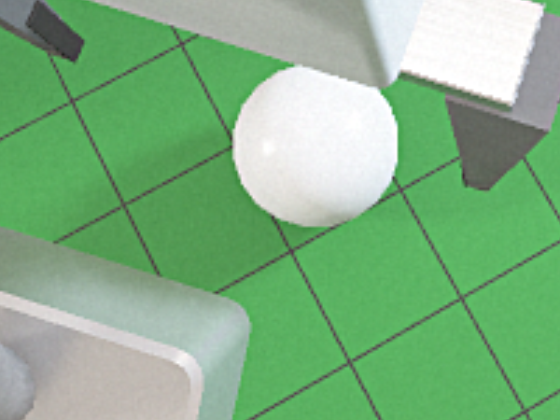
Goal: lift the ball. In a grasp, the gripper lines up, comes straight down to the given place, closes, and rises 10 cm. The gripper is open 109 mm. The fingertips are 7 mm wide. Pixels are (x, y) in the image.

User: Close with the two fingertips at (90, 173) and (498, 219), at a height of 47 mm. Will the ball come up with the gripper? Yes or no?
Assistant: No
